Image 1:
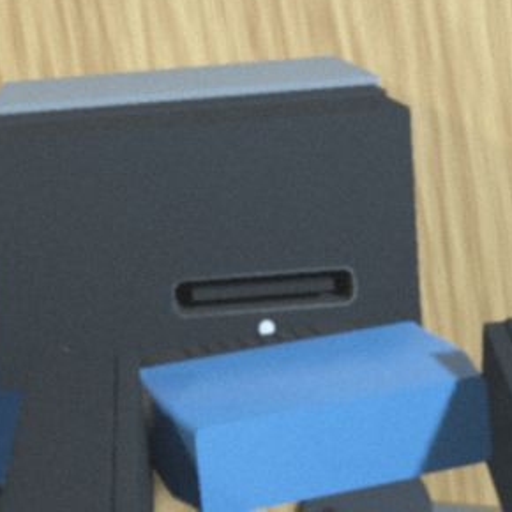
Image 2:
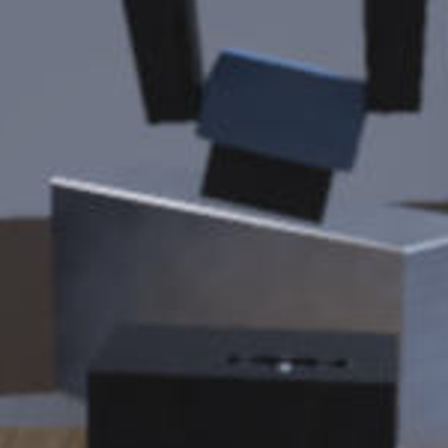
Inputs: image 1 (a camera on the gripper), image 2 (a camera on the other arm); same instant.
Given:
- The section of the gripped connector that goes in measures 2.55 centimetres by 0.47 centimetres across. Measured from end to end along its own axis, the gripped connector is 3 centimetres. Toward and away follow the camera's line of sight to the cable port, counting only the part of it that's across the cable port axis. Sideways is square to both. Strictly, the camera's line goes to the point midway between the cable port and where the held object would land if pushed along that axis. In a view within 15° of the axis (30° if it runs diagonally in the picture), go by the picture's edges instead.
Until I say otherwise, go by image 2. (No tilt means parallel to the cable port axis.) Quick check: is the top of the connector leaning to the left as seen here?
No.

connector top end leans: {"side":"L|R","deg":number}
{"side":"R","deg":12}

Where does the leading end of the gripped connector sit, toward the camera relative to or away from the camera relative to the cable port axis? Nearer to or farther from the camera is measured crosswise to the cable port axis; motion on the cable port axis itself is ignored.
away

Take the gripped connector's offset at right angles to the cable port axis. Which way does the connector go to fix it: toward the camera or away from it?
Toward the camera, 2.3 mm.

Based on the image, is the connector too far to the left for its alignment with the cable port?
Yes

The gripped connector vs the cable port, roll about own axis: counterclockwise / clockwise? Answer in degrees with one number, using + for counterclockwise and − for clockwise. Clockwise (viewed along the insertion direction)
1
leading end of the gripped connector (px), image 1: (246, 355)
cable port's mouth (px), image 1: (264, 291)
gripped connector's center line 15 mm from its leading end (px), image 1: (291, 395)
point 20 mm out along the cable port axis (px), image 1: (283, 336)
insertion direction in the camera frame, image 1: [0.00, -0.11, 0.99]
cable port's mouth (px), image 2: (287, 361)
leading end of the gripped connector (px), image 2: (260, 209)
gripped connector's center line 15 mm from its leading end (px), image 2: (277, 137)
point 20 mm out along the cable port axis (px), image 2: (288, 266)
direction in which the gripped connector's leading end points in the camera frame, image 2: [-0.22, 0.95, 0.24]
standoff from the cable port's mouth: 31.3 mm
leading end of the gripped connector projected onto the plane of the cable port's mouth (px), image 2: (259, 358)
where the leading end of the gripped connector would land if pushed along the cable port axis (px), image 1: (222, 282)
